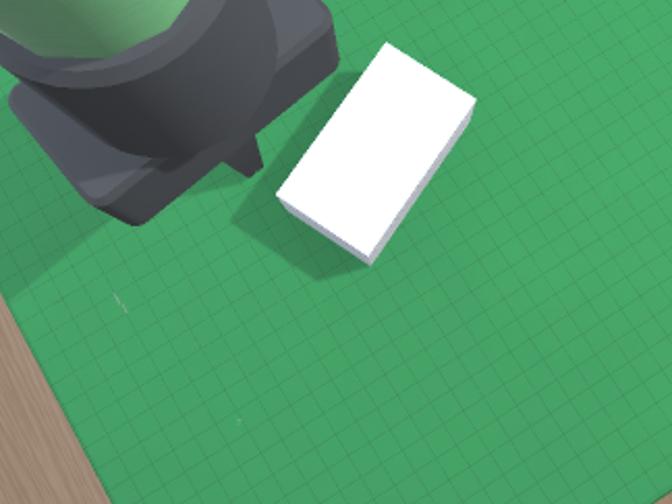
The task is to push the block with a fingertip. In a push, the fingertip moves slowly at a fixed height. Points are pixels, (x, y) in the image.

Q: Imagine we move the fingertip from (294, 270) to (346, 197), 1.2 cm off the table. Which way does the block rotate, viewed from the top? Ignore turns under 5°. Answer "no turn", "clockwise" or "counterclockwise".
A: no turn
